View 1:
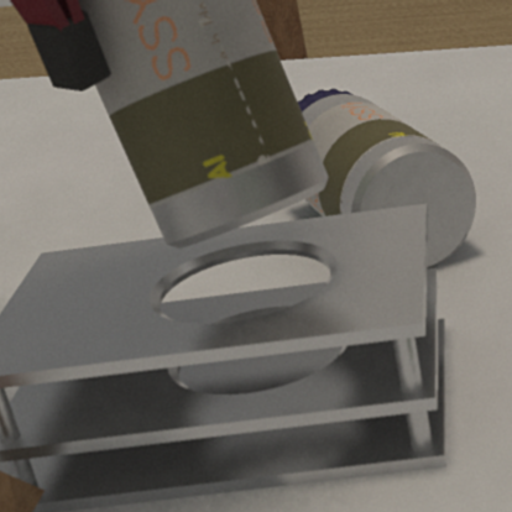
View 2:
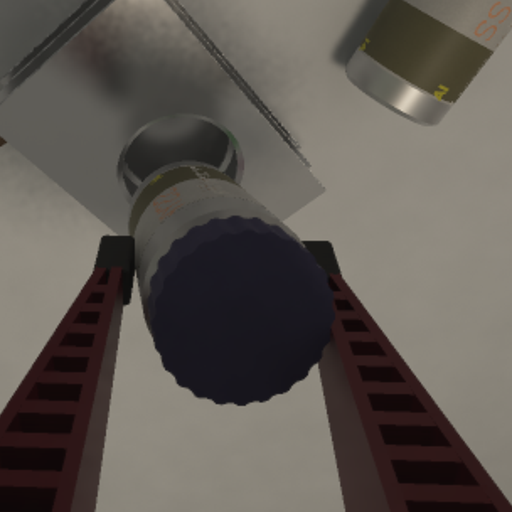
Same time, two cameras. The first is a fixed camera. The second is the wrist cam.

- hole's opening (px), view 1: (243, 279)
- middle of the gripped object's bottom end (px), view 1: (251, 218)
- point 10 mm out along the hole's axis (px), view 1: (235, 243)
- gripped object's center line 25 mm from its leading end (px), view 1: (208, 119)
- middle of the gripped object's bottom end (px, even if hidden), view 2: (186, 218)
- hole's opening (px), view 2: (181, 171)
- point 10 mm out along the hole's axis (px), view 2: (184, 185)
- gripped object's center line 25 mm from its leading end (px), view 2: (198, 238)
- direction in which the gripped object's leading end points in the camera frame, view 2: [-0.13, -0.19, 0.97]
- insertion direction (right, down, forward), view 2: [-0.10, -0.52, 0.85]
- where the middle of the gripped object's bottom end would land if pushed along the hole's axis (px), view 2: (181, 190)
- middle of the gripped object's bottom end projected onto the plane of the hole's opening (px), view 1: (266, 285)
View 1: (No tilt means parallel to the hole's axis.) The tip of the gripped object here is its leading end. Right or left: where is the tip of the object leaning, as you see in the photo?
right
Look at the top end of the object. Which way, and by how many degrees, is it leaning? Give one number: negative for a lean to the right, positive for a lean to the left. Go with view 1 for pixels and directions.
+10.4°
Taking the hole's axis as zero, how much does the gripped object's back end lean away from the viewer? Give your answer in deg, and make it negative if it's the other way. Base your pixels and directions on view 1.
17.6
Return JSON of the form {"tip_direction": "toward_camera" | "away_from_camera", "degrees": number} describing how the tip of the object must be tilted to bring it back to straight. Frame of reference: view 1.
{"tip_direction": "away_from_camera", "degrees": 17.6}
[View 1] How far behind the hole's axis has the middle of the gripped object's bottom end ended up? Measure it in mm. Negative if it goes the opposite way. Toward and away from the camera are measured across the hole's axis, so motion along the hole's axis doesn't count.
-6.7
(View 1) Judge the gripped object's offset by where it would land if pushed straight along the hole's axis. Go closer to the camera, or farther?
Farther.
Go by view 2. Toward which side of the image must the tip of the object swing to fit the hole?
Right
